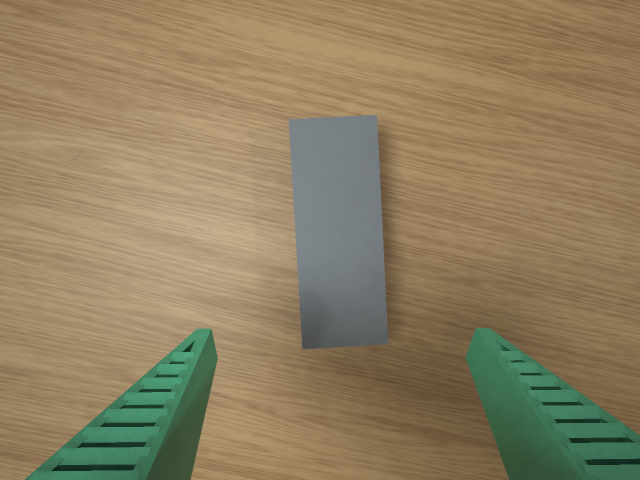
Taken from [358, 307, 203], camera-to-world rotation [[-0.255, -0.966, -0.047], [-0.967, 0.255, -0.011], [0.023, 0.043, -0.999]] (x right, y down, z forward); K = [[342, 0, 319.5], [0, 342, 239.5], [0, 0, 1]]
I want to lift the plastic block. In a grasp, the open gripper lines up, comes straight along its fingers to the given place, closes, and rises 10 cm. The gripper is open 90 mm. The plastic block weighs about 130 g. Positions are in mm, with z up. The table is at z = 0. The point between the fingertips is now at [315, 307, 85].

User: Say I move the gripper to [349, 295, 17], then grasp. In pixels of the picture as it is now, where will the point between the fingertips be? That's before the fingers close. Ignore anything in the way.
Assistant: [337, 235]

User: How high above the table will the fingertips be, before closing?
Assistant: 17 mm

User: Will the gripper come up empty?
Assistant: No

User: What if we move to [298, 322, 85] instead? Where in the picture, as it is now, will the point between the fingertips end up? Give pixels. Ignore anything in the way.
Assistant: [313, 401]

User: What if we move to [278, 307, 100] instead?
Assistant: [377, 472]
